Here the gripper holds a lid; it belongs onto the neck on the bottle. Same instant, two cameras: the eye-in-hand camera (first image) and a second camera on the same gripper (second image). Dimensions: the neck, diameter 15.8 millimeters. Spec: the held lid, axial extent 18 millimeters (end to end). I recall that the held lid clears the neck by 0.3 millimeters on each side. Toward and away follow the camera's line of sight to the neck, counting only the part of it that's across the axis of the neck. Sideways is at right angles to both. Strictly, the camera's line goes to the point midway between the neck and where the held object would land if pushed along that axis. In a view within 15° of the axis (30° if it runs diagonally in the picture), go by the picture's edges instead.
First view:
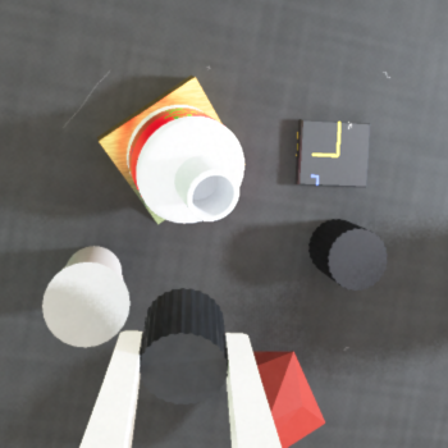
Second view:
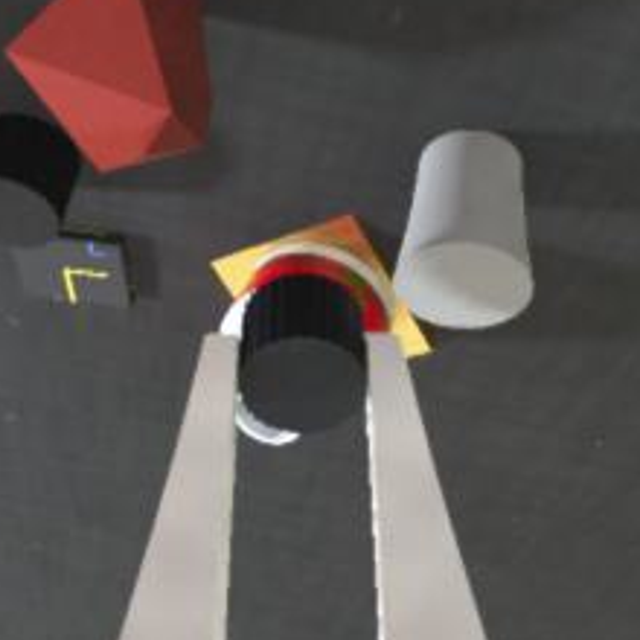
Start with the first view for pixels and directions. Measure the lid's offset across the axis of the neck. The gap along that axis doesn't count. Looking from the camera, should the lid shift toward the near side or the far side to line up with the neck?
Near side

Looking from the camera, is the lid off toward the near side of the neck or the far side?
Far side

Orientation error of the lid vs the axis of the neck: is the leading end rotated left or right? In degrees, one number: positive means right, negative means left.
16

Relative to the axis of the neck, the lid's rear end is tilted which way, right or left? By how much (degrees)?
16° left

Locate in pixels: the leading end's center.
(184, 321)

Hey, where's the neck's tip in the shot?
(213, 196)

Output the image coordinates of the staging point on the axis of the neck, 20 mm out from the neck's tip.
(241, 228)

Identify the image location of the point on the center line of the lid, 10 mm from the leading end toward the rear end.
(183, 347)

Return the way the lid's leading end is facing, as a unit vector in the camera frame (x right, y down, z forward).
[0.02, -0.31, 0.95]

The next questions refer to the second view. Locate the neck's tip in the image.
(266, 416)

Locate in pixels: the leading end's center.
(302, 321)

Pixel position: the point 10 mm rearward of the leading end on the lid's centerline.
(302, 357)

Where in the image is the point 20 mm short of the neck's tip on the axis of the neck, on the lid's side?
(232, 484)

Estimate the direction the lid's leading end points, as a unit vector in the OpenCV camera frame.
[0.00, -0.66, 0.75]

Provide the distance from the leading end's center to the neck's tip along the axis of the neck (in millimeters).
7.5

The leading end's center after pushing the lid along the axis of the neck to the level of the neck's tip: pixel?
(314, 297)

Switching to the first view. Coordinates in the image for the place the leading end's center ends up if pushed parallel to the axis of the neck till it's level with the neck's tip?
(177, 305)

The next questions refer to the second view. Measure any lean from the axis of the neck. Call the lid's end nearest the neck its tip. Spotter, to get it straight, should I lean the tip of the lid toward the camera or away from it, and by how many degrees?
Toward the camera, 7°

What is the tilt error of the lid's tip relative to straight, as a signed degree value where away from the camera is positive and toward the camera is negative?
+7°
